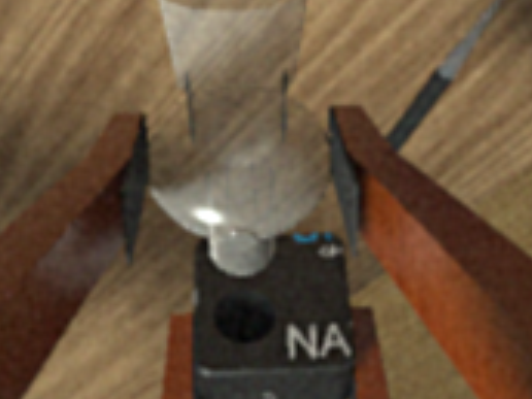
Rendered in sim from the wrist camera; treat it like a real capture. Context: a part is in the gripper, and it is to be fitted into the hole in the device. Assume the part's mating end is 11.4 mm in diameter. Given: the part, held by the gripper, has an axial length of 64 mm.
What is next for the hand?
It's lined up and straight, so guide it straight in.
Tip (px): [242, 250]
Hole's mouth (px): [245, 316]
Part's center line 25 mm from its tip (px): [239, 166]
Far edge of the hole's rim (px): [244, 289]
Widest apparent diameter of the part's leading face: 58 px
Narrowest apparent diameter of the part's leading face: 48 px
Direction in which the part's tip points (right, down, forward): [0.02, 0.73, 0.68]
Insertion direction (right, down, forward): [0.03, 0.74, 0.68]
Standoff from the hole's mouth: 23.8 mm
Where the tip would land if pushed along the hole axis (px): [244, 314]
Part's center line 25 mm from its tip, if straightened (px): [239, 165]
